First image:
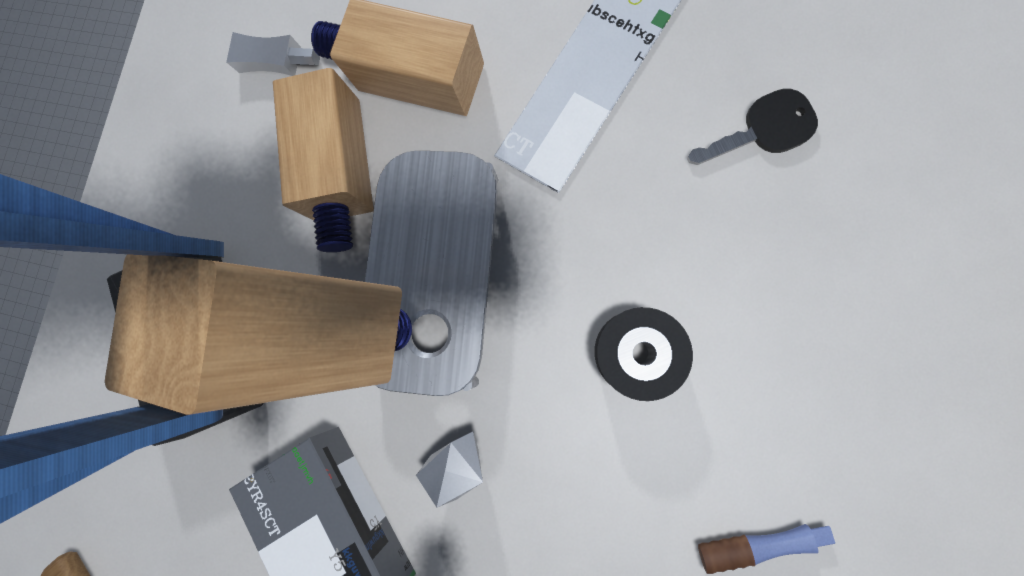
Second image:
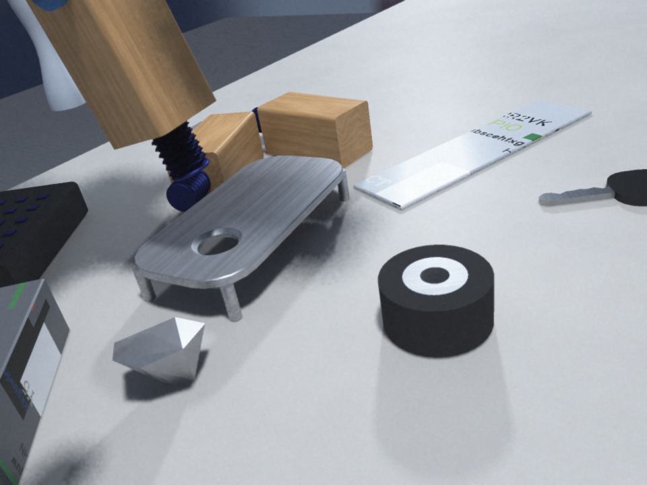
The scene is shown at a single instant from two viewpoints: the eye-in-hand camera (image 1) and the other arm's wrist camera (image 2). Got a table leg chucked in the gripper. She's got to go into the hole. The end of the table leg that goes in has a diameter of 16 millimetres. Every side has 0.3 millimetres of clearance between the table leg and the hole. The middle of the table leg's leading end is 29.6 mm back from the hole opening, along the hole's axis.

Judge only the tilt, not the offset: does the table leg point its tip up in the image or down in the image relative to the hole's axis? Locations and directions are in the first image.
up

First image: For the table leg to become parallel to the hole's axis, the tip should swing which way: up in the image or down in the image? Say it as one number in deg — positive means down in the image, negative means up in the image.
2

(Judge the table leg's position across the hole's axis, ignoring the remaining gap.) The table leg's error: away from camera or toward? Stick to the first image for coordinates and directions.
Away from the camera.

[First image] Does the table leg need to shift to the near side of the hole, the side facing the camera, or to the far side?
near

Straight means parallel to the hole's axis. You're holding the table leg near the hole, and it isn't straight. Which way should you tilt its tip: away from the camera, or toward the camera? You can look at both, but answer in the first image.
away

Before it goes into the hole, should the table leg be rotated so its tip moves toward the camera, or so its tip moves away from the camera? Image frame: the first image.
It should be rotated so its tip moves away from the camera.
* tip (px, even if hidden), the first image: (394, 329)
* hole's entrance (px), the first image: (427, 333)
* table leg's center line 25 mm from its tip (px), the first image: (344, 329)
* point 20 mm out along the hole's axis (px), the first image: (411, 332)
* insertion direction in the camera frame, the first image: [0.12, 0.12, 0.99]
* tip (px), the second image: (191, 171)
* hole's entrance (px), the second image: (216, 240)
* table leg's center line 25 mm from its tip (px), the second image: (157, 109)
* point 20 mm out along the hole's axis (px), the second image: (203, 195)
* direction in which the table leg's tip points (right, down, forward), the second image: [0.39, 0.82, 0.41]
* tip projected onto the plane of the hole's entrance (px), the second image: (211, 239)
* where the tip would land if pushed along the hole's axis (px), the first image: (420, 331)
